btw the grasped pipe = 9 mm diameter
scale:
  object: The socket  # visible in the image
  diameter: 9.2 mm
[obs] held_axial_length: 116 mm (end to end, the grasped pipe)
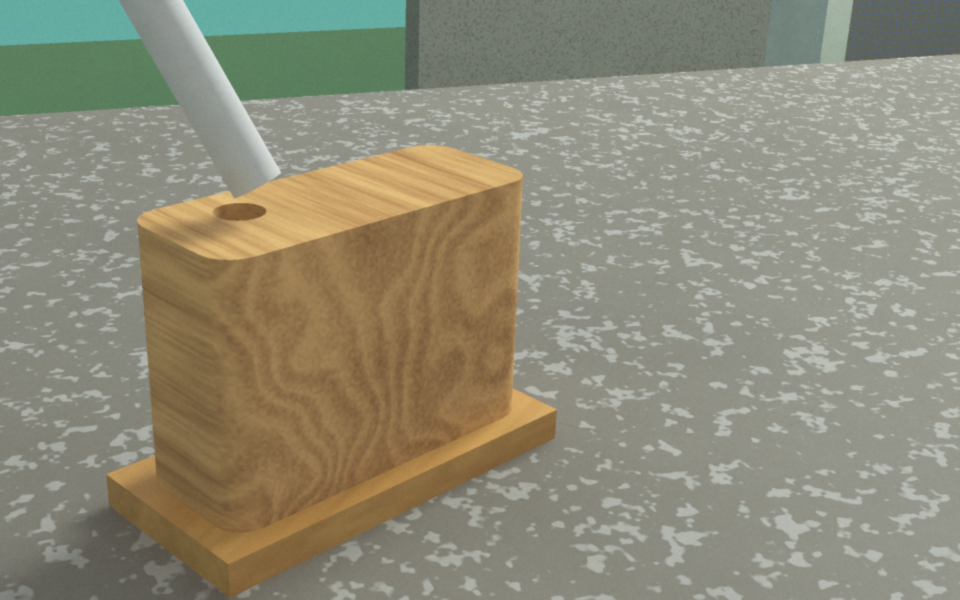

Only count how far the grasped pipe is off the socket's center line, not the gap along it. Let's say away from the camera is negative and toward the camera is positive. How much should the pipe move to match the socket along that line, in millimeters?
-2.7 mm

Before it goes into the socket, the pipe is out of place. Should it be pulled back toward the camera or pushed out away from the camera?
Pushed out

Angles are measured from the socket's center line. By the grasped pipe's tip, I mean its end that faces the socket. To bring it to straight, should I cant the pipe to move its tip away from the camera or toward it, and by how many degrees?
Tip away from the camera, 12°

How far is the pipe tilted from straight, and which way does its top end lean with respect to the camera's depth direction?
12 degrees, top end away from the camera

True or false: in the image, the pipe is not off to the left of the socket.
True

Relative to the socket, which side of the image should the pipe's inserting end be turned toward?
Left

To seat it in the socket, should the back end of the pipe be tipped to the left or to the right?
right

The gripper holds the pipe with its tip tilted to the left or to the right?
The tip is tilted to the right.
